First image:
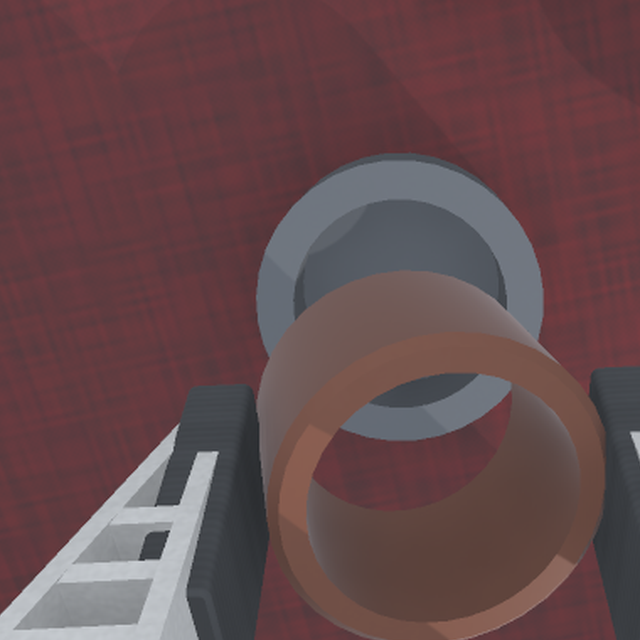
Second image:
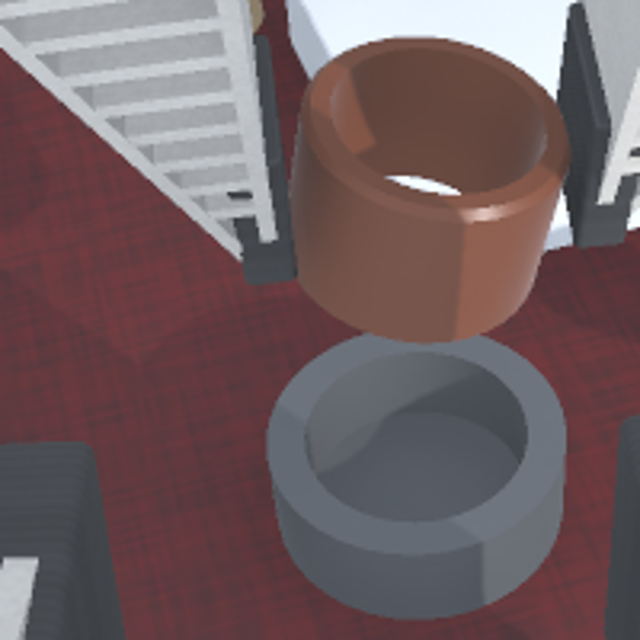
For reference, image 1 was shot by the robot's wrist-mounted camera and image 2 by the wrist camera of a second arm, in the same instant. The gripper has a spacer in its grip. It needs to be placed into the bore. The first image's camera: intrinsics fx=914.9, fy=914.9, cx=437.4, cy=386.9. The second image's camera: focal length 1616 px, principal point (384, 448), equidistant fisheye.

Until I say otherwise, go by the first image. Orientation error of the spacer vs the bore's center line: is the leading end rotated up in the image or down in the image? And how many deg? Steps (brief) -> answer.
Leading end at (402, 410)
20 mm back along its center line: (437, 482)
If it were straight, that would be at (401, 473)
The difference has a component of 11.2 px down in the image
At about 8.54 px/mm, that's 11.2 / 8.54 = 1.3 mm
Its back end leans asin(1.3 / 20) = 4° that way, so its leading end points up in the image
Final answer: 4° up
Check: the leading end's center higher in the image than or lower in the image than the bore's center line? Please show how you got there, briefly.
Leading end at (402, 410), bore at (400, 307)
Gap along the axis ≈ 44.9 mm
Pushed straight in, it lands at (404, 323)
Its miss has a component of 16.6 px down in the image
Scale that way ≈ 5.6 px/mm
Offset = 16.6 / 5.6 = 3.0 mm
Final answer: Lower
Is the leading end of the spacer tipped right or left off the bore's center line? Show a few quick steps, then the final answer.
Leading end at (402, 410)
20 mm back along its center line: (437, 482)
If it were straight, that would be at (401, 473)
The difference has a component of 35.6 px right
At about 9.29 px/mm, that's 35.6 / 9.29 = 3.8 mm
Its back end leans asin(3.8 / 20) = 11° that way, so its leading end points left
Final answer: Left
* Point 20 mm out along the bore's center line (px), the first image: (399, 337)
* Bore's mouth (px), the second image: (416, 433)
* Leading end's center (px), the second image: (410, 246)
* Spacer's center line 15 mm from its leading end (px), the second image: (427, 170)
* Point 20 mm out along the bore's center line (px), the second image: (411, 350)
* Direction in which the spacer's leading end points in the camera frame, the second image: [-0.14, 0.60, 0.79]
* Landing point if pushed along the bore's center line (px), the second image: (421, 446)
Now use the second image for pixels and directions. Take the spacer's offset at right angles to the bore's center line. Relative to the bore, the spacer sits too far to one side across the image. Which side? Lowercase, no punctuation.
right
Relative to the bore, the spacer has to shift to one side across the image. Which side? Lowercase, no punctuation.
left
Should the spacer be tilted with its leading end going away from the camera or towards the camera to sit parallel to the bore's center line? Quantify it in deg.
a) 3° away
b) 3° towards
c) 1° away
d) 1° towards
b
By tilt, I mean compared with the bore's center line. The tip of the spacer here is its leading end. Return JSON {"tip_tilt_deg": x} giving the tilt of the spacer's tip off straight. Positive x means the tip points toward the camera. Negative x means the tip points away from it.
{"tip_tilt_deg": -3}
